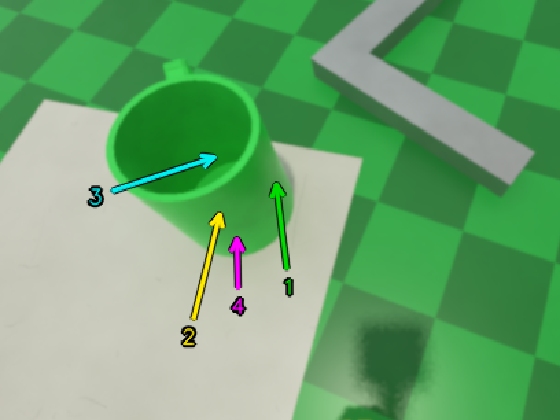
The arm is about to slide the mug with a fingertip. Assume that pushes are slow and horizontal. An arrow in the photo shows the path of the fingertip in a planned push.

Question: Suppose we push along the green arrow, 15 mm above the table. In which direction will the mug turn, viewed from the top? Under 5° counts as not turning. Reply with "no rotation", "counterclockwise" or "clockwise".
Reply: counterclockwise

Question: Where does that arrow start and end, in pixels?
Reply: From [286, 268] to [276, 184]
